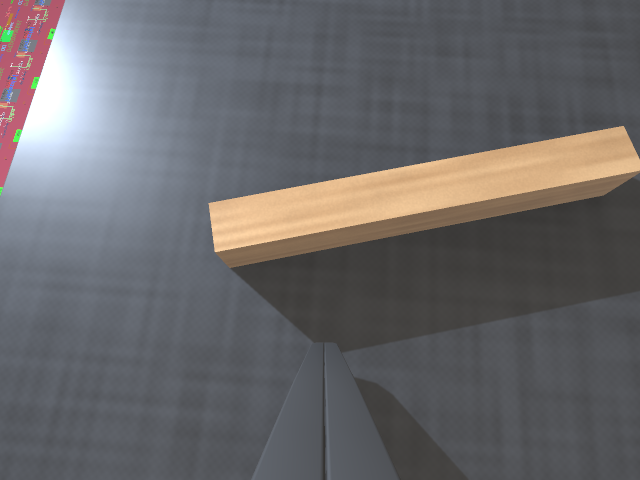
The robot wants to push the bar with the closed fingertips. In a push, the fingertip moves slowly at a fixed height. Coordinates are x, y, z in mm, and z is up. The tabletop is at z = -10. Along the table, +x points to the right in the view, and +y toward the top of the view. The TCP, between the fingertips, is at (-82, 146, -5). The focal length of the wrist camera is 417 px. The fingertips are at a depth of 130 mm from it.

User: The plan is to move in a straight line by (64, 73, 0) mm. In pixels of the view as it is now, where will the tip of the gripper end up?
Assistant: (501, 144)

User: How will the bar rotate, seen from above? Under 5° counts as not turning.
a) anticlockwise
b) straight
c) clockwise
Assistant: a
